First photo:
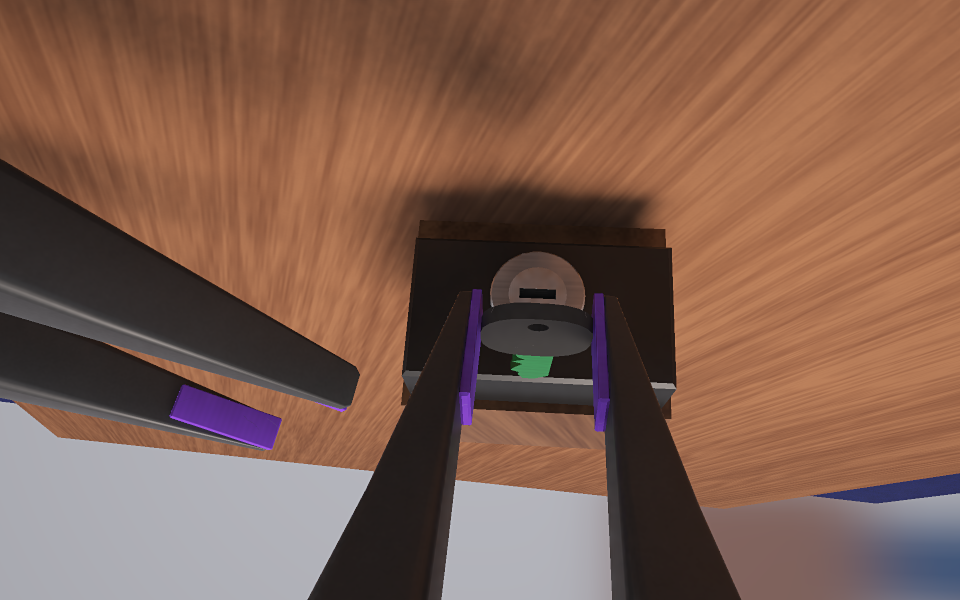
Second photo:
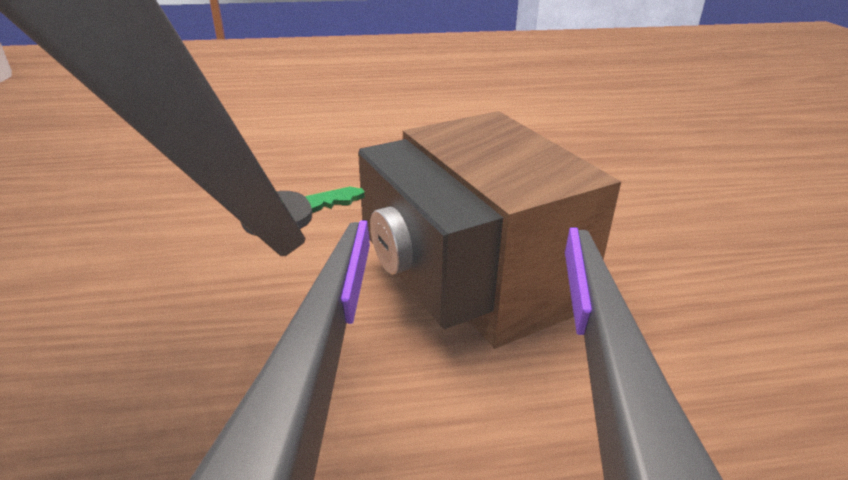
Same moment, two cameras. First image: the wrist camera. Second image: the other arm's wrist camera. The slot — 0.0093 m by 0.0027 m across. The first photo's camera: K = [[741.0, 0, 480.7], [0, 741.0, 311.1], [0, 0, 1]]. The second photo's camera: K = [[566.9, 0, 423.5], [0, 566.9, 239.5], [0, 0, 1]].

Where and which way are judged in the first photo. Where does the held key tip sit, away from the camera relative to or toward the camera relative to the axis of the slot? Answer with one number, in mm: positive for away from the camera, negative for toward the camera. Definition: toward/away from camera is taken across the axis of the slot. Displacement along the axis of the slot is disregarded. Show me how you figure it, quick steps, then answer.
The first photo: tip at (528, 373), slot at (537, 293)
The second photo: tip at (363, 192), slot at (383, 242)
Let g be the gap along the axis, d the offset away from the first photo's camera, and s the offset to the right in the first photo
s ≈ -0.6 mm
In the first photo it looks -18.9 mm out along the axis: 0.39 g + 0.92 d = -18.9
In the second photo it looks 1.9 mm out along the axis: 0.94 g + 0.21 d + 0.26 s = 1.9
Solving: g = 7.5 mm, d = -23.7 mm
Final answer: -23.7

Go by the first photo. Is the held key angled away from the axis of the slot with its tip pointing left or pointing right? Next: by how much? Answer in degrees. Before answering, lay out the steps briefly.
Tip at (528, 373)
30 mm back along its center line: (536, 330)
If it were straight, that would be at (531, 330)
The difference has a component of 4.6 px right
At about 5.1 px/mm, that's 4.6 / 5.1 = 0.9 mm
Its tail end leans asin(0.9 / 30) = 2° that way, so its tip points left
Final answer: Left, 2 degrees
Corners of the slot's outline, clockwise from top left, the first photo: (519, 288), (556, 289), (555, 299), (519, 297)
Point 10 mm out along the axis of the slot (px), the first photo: (539, 277)
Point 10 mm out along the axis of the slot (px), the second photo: (357, 249)
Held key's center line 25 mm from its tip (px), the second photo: (290, 209)
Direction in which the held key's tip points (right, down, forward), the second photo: [0.89, -0.24, 0.38]
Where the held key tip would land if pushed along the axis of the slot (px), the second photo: (383, 188)
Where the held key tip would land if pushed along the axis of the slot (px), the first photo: (527, 382)

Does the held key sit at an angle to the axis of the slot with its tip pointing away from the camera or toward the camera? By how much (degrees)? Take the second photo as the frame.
Toward, 1 degree
